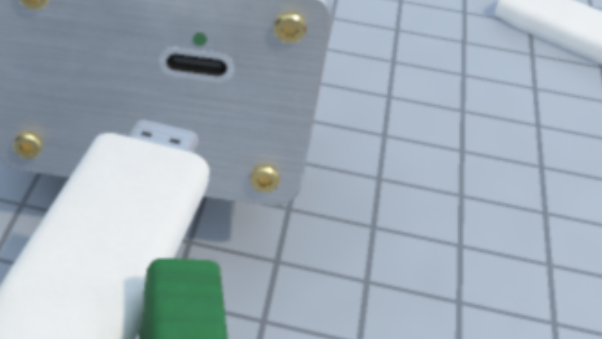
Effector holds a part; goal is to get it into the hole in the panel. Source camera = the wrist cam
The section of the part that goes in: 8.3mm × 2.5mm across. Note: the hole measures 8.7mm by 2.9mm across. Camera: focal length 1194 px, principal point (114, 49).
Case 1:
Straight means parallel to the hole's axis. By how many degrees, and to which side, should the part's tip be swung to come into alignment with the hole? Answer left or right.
11 degrees, left

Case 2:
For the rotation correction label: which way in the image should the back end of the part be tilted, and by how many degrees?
Right, 11°

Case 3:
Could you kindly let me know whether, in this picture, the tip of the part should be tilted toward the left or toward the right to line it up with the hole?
The tip should be tilted toward the left.

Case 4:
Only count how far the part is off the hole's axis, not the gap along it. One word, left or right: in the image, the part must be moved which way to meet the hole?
right

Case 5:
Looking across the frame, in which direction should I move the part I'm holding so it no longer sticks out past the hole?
To the right.

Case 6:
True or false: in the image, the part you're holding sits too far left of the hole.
True
